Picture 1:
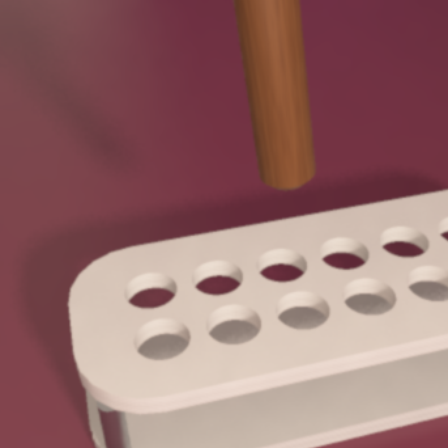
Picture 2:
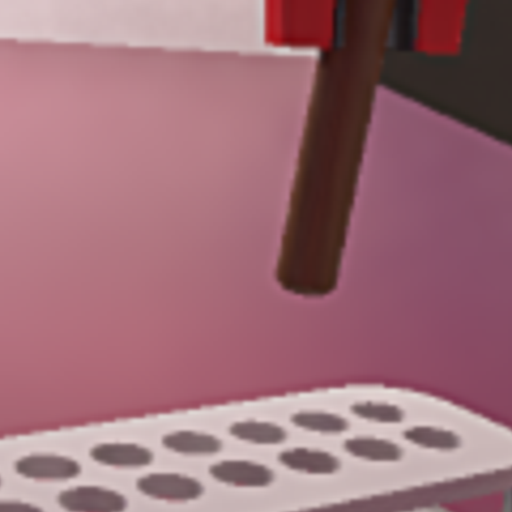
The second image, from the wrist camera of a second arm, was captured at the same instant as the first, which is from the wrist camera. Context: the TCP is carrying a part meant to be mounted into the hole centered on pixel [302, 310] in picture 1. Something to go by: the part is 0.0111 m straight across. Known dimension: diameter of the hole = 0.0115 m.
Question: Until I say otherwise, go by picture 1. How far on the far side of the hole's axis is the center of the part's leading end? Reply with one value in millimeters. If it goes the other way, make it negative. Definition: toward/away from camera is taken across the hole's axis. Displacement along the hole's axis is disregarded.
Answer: 6.3
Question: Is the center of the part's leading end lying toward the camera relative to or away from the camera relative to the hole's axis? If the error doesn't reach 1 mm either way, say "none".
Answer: Away
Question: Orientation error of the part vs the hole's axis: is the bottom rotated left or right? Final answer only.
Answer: Right
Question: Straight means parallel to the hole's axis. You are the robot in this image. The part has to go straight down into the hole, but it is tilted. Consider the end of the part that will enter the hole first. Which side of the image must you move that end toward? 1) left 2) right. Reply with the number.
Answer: 1
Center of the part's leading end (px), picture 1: (288, 178)
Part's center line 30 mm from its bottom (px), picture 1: (270, 36)
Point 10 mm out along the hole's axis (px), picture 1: (303, 274)
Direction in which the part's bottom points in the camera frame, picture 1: [0.13, 0.80, 0.58]
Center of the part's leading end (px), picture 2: (303, 291)
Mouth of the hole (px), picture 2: (258, 432)
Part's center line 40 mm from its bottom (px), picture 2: (348, 69)
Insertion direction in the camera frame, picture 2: [-0.06, 0.98, 0.21]
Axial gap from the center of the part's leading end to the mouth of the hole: 29.0 mm
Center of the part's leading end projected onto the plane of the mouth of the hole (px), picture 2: (288, 444)
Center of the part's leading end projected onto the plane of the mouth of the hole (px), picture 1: (286, 289)
